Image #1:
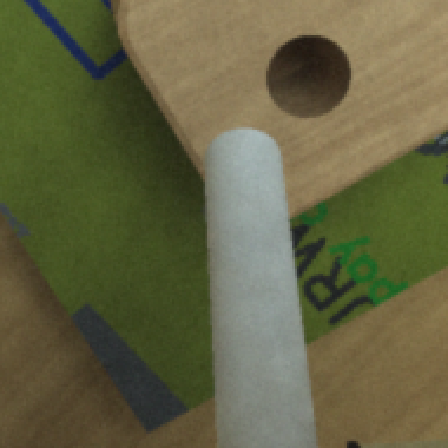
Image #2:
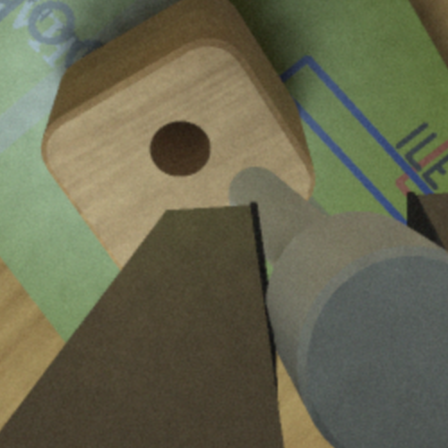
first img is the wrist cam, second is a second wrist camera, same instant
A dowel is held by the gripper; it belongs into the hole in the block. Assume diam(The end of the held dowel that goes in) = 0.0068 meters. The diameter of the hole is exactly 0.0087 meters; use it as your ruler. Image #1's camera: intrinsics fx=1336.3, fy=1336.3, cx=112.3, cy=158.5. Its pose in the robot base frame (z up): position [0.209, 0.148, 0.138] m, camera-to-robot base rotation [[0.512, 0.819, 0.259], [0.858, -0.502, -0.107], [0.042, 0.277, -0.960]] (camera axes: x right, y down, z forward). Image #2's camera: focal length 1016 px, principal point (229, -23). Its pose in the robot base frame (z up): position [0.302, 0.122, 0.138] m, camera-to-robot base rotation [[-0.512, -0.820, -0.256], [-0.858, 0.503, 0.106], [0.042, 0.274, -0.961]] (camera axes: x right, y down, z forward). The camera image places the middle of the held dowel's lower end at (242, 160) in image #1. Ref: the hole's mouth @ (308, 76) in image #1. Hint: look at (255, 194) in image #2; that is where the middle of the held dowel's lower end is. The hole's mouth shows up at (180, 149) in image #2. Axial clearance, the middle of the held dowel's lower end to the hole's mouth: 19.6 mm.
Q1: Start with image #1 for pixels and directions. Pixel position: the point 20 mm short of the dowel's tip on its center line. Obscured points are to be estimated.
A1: (255, 313)

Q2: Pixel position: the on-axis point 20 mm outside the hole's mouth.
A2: (350, 126)

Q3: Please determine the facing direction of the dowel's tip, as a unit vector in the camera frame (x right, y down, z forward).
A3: [0.03, -0.58, 0.81]

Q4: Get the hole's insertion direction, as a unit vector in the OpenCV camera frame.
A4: [-0.04, -0.28, 0.96]

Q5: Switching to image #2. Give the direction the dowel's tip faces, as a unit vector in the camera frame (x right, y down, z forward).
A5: [-0.11, 0.07, 0.99]

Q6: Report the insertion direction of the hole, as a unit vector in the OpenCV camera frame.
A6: [-0.04, -0.27, 0.96]

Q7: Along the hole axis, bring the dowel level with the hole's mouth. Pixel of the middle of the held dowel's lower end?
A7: (246, 128)

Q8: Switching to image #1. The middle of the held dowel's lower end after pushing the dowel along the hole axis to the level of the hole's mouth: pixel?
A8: (216, 107)

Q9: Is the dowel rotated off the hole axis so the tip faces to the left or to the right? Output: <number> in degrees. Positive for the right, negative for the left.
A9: 3.9

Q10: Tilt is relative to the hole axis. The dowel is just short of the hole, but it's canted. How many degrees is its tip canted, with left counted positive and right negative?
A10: -3.9°

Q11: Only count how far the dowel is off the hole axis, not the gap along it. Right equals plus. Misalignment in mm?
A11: -9 mm

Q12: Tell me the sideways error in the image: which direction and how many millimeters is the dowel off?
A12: Left, 9 mm

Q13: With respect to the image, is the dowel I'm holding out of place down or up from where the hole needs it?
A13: down

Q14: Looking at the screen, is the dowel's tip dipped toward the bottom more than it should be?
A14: No

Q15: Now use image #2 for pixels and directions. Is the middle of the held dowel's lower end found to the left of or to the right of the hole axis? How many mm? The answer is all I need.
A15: 10 mm right

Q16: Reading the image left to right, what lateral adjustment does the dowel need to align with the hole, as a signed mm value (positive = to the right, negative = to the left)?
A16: -10 mm

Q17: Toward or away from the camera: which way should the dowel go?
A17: Away from the camera

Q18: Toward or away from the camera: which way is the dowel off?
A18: Toward the camera
